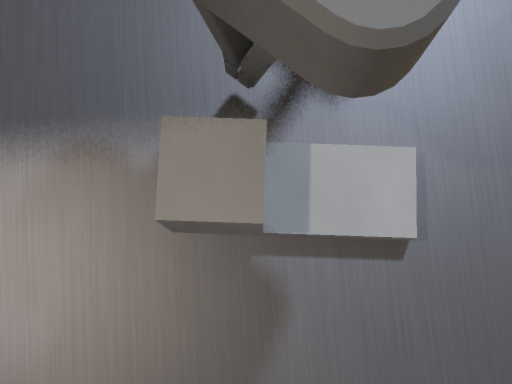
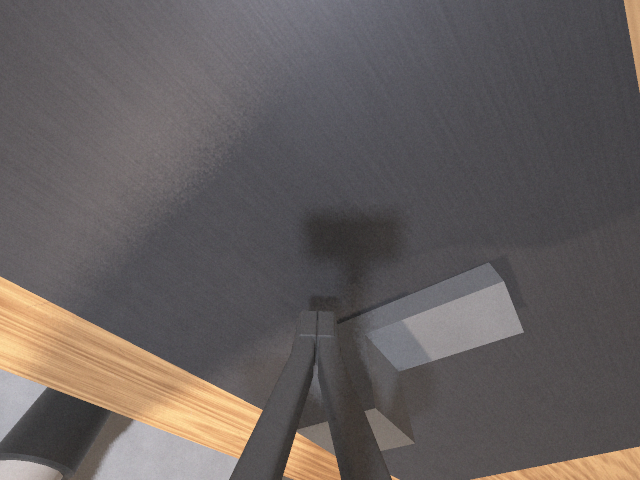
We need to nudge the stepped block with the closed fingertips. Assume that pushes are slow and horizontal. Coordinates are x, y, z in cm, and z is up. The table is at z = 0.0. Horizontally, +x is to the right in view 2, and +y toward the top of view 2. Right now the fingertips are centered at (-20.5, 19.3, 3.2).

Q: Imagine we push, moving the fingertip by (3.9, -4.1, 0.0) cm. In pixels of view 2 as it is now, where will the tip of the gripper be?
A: (382, 371)

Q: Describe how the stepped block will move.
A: It slides, and turns clockwise by about 25° (seen from above).

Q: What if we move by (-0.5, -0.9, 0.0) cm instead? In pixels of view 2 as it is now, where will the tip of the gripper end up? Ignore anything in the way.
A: (307, 336)
